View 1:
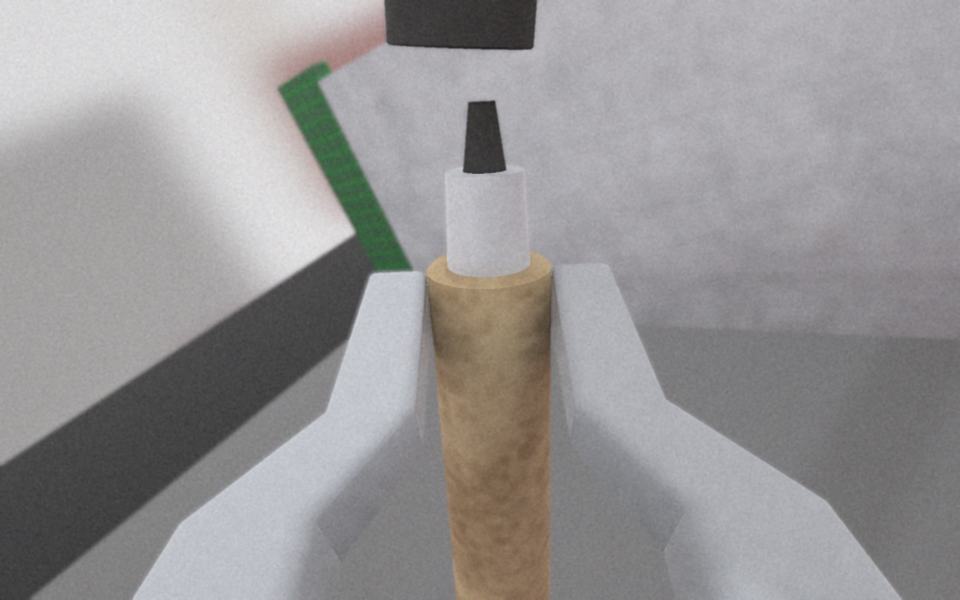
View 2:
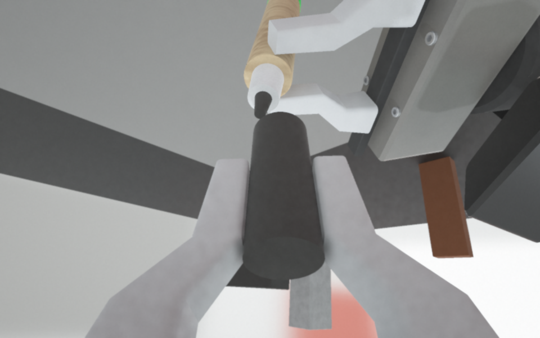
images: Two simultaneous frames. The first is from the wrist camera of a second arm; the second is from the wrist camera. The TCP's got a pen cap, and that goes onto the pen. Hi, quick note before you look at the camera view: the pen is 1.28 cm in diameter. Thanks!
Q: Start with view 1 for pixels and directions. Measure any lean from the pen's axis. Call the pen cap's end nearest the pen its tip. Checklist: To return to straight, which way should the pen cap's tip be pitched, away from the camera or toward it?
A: The tip should be pitched 6° toward the camera.
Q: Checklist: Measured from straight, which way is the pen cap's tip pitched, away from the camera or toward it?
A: The tip is pitched 6° away from the camera.
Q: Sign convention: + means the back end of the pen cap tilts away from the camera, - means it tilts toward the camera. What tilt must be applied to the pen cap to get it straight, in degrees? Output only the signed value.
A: +6
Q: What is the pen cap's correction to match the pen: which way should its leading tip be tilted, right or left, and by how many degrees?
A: Right, 4 degrees
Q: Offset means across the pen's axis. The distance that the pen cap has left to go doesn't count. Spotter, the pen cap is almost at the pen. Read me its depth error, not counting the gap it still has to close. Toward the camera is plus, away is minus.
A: +8 mm
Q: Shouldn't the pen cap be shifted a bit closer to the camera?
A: No
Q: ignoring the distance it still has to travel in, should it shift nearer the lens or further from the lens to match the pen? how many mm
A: further from the lens, 8 mm
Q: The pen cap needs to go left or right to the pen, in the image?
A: Right
